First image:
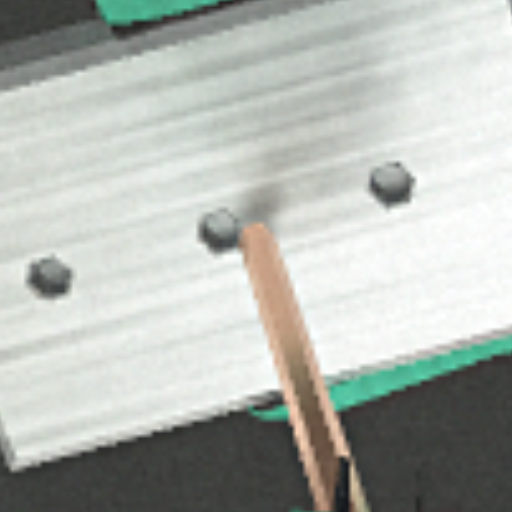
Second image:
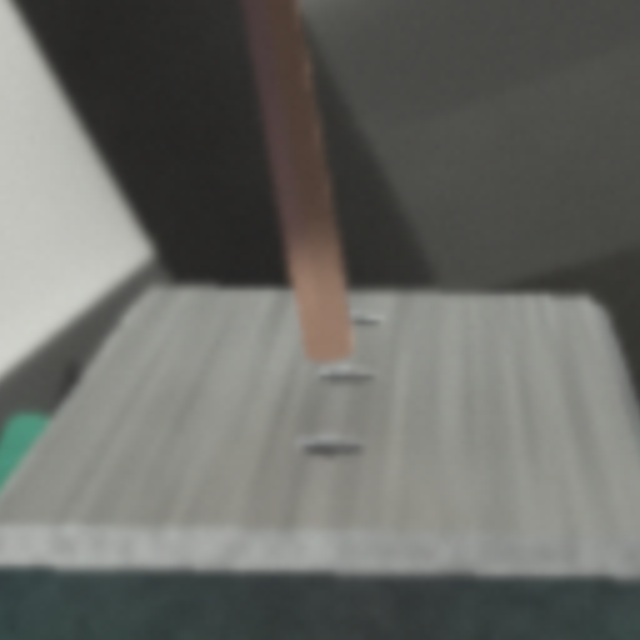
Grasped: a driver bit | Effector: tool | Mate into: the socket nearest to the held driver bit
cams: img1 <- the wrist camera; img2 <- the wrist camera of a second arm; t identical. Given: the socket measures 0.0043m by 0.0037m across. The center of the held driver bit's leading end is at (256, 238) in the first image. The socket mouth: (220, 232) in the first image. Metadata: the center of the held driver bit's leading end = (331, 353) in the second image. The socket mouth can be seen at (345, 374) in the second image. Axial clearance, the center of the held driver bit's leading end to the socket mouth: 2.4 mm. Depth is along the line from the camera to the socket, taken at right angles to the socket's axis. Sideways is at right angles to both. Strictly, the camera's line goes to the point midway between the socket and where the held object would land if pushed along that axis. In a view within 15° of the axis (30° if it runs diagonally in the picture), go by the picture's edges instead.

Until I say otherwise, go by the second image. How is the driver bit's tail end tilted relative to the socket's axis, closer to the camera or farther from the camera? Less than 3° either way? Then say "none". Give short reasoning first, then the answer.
If it were straight, the driver bit would be seen about 76° from end-on
It's seen about 67° from end-on
Its tail end leans 76 - 67 = 9° closer to the camera, so its tip points farther from the camera
Final answer: closer
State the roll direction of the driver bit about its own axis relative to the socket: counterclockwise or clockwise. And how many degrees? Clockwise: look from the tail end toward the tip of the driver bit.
Can't tell exactly from this view: somewhere between 23° clockwise and 10° counterclockwise. A closer look or another angle would help.
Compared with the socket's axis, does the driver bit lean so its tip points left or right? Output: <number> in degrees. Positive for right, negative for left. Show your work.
Tip at (331, 353)
20 mm back along its center line: (282, 70)
If it were straight, that would be at (332, 58)
The difference has a component of 49.4 px left
At about 15.46 px/mm, that's 49.4 / 15.46 = 3.2 mm
Its tail end leans asin(3.2 / 20) = 9° that way, so its tip points right
Final answer: 9
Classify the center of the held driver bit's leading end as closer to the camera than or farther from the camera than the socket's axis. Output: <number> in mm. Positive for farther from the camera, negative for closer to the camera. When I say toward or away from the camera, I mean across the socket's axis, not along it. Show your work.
The second image: tip at (331, 353), socket at (345, 374)
The first image: tip at (256, 238), socket at (220, 232)
Let g be the gap along the axis, d the offset away from the second image's camera, and s the offset to the right in the second image
s ≈ -1.0 mm
In the second image it looks 1.4 mm out along the axis: 0.97 g + 0.25 d = 1.4
In the first image it looks 3.4 mm across the axis (right is positive): -0.77 d - 0.63 s = 3.4
Solving: g = 2.4 mm, d = -3.6 mm
Final answer: -3.6
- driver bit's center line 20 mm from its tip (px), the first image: (284, 326)
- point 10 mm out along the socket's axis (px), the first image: (209, 266)
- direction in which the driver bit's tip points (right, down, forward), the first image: [-0.29, -0.48, 0.83]
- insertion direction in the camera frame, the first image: [-0.08, -0.40, 0.91]
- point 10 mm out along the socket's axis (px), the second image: (346, 234)
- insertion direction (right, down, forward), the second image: [-0.03, 0.96, 0.26]
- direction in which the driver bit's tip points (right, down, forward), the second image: [0.12, 0.90, 0.43]
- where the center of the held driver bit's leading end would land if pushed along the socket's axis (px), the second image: (330, 387)
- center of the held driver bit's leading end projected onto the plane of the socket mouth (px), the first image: (258, 230)
